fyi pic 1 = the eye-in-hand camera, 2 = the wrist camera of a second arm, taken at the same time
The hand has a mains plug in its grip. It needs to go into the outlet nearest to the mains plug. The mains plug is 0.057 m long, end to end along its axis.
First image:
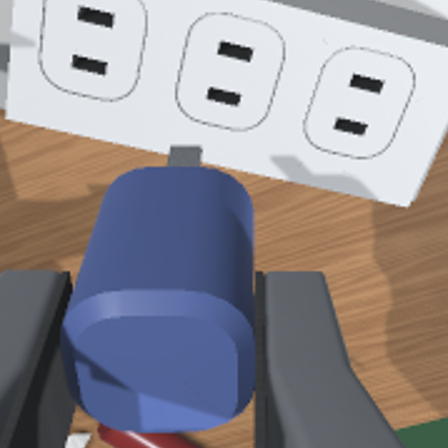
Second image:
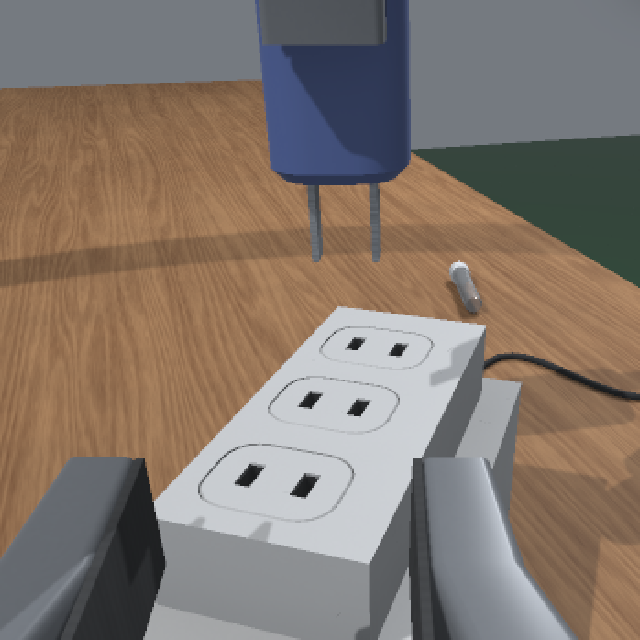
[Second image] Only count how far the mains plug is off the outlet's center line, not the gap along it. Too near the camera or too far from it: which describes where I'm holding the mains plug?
Too near the camera.

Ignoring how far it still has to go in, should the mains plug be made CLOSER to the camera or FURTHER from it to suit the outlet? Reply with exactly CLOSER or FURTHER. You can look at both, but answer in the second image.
FURTHER

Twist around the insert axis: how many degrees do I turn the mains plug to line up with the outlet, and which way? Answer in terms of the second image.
14.2°, clockwise

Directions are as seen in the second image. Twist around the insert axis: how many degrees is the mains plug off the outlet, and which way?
14.2°, counterclockwise
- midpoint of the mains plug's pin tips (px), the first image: (188, 174)
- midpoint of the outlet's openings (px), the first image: (229, 74)
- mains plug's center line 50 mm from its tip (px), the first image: (163, 344)
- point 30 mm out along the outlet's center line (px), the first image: (224, 131)
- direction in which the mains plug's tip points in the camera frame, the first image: [-0.02, -0.54, 0.84]
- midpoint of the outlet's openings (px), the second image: (334, 403)
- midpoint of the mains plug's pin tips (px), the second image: (347, 258)
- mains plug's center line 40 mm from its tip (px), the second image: (337, 58)
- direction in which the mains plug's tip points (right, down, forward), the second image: [0.02, 0.89, 0.46]
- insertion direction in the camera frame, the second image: [-0.01, 0.88, 0.47]
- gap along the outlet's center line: 40.3 mm
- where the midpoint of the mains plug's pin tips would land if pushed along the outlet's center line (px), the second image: (350, 419)
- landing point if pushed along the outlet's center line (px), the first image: (201, 91)
